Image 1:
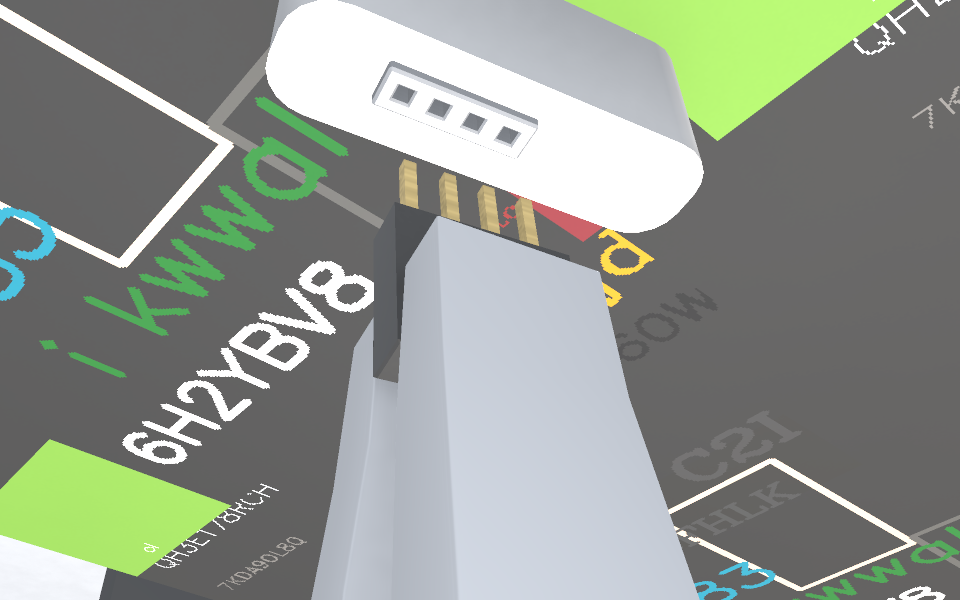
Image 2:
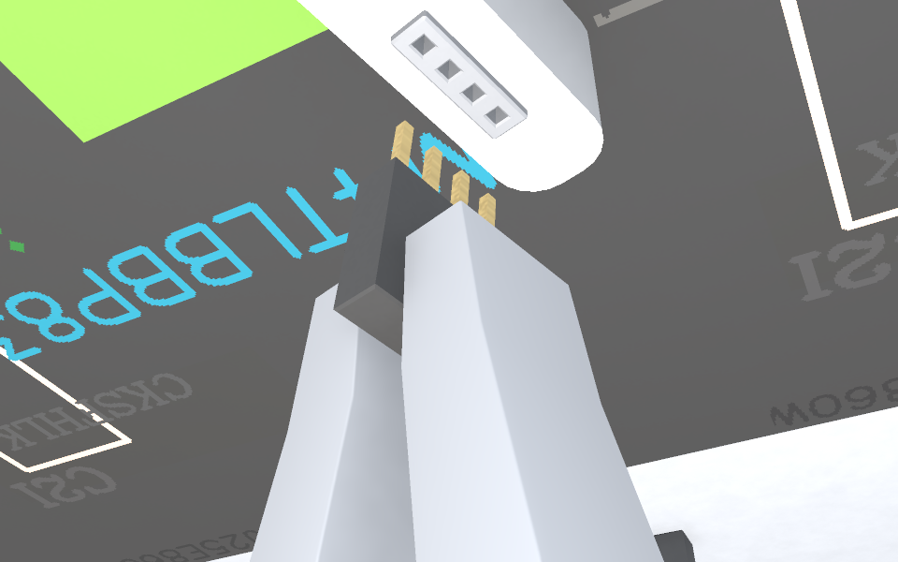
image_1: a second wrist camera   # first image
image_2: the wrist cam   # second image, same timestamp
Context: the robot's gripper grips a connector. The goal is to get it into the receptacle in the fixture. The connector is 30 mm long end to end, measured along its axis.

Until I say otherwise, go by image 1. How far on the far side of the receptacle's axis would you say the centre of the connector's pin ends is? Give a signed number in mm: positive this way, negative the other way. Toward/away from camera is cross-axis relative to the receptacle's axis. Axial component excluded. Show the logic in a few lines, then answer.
Image 1: leading end at [466, 184], receptacle at [456, 116]
Image 2: leading end at [447, 164], receptacle at [461, 82]
Let g be the gap along the axis, d the offset away from image 1's camera, and s the offset to the right in image 1
s ≈ 1.0 mm
In image 1 it looks 8.0 mm out along the axis: 0.61 g + 0.8 d - 0.01 s = 8.0
In image 2 it looks 10.0 mm out along the axis: 0.58 g - 0.77 d - 0.27 s = 10.0
Solving: g = 15.4 mm, d = -1.7 mm
Answer: -1.7

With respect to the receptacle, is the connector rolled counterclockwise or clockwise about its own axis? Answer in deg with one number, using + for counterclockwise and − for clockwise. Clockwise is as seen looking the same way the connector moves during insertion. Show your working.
Across its leading end, its midline runs from [401, 163] to [528, 204]
Matched to the receptacle, that would run from [402, 162] to [527, 205]
So it's rolled about 1° counterclockwise
Answer: 1
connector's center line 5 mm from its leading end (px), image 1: [469, 213]
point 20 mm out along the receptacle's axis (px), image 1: [459, 221]
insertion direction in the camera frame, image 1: [-0.03, -0.74, 0.67]
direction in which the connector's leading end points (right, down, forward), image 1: [-0.07, -0.73, 0.68]
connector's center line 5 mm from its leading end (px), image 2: [445, 191]
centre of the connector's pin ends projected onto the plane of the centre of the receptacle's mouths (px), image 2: [450, 90]
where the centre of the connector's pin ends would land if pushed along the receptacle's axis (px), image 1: [463, 105]

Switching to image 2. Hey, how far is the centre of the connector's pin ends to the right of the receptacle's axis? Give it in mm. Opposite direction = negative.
-1.5

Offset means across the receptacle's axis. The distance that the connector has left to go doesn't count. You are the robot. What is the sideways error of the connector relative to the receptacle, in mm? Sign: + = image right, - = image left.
-1.5 mm
